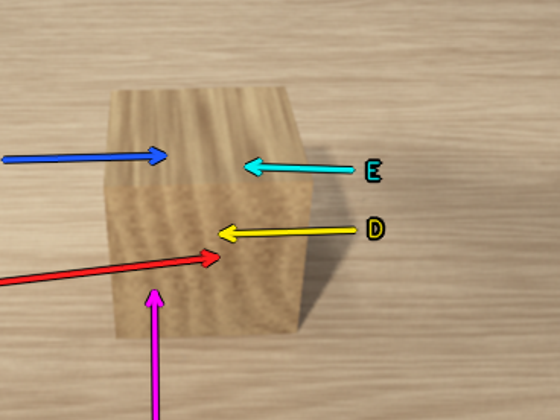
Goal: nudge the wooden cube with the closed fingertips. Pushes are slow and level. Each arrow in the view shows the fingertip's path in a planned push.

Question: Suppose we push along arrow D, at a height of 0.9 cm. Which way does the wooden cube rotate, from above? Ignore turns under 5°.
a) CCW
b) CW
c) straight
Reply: a
